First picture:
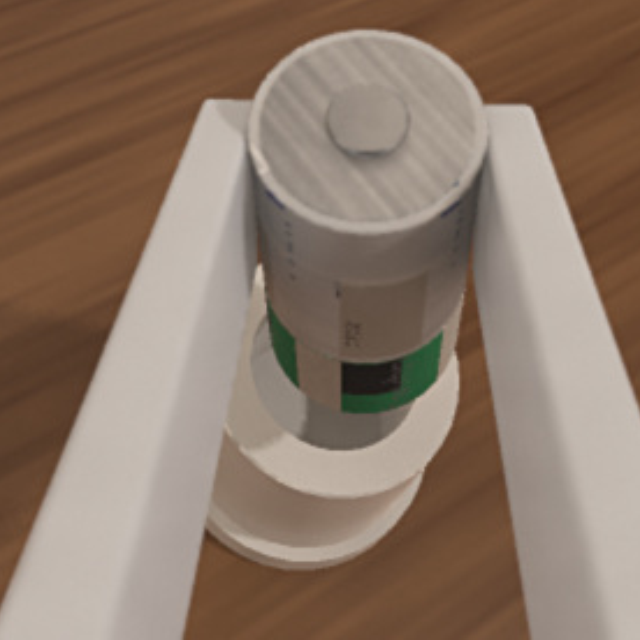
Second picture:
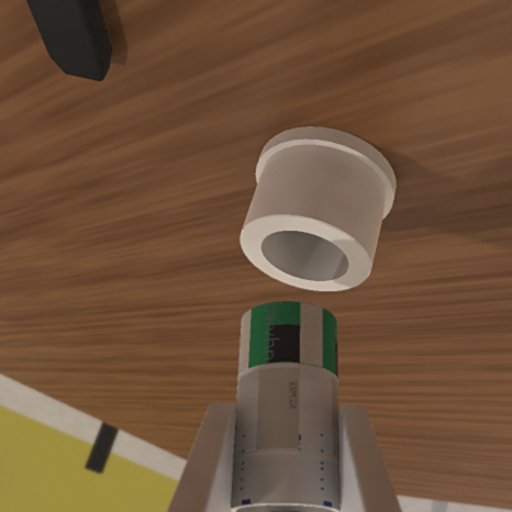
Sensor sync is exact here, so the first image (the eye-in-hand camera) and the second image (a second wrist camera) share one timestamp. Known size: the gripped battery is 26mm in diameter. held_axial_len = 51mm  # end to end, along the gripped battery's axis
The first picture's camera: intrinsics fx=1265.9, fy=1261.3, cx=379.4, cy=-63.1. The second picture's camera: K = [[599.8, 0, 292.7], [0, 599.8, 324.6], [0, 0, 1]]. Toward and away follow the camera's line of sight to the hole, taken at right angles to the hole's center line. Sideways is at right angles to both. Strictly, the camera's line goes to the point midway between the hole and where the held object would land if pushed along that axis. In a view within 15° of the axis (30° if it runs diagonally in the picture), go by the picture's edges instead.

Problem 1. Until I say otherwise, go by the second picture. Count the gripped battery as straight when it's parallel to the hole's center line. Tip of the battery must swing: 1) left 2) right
2

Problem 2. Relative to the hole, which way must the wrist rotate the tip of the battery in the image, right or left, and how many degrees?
Right, 13 degrees

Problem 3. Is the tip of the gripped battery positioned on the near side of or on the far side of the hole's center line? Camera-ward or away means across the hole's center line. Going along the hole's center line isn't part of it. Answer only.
near side

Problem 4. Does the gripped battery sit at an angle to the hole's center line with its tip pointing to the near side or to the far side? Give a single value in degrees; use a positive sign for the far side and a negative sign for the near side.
2

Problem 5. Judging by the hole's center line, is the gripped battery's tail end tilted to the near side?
yes

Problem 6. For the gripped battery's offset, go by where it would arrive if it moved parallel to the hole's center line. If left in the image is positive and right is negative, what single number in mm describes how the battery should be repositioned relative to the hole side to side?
+0.8 mm

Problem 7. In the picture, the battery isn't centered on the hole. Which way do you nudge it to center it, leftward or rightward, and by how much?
Leftward, 0.8 mm
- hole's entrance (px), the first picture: (336, 363)
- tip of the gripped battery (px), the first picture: (363, 321)
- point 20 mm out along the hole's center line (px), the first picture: (367, 307)
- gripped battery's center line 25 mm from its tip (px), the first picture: (365, 234)
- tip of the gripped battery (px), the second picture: (289, 322)
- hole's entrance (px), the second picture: (304, 257)
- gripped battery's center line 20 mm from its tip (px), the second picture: (287, 392)
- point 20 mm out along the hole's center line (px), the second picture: (287, 317)
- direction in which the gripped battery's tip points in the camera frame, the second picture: [0.02, -0.91, 0.42]
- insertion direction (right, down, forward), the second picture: [0.24, -0.88, 0.40]
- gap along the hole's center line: 22.9 mm
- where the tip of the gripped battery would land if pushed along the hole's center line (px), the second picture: (308, 251)
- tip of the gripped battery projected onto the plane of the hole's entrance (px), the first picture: (327, 384)
